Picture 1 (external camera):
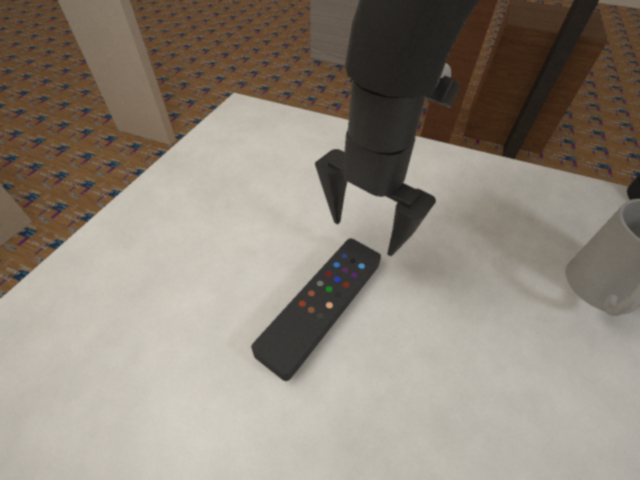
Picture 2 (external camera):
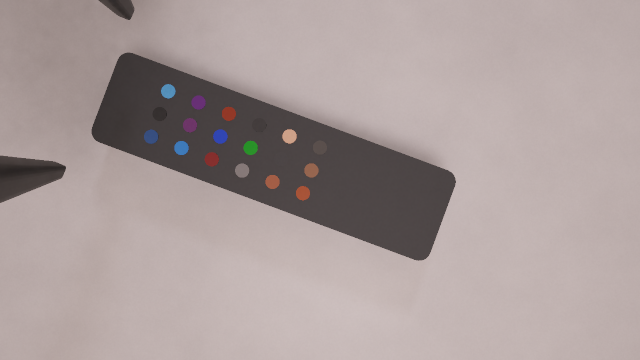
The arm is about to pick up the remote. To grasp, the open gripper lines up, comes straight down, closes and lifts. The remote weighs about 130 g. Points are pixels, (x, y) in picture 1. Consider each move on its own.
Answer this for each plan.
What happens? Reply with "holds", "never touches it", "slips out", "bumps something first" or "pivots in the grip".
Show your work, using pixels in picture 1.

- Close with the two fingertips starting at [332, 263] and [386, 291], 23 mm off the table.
Way in: clear.
Between the pads: nothing. They close 4 mm short of it.
Answer: never touches it

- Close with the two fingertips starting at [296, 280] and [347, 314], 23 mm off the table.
Way in: clear.
Between the pads: nothing. They close 3 mm short of it.
Answer: never touches it

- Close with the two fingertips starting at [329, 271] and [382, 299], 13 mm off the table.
Way in: a finger hits the remote at [331, 266].
Answer: bumps something first

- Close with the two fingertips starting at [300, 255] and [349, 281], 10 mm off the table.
Way in: a finger hits the remote at [349, 279].
Answer: bumps something first
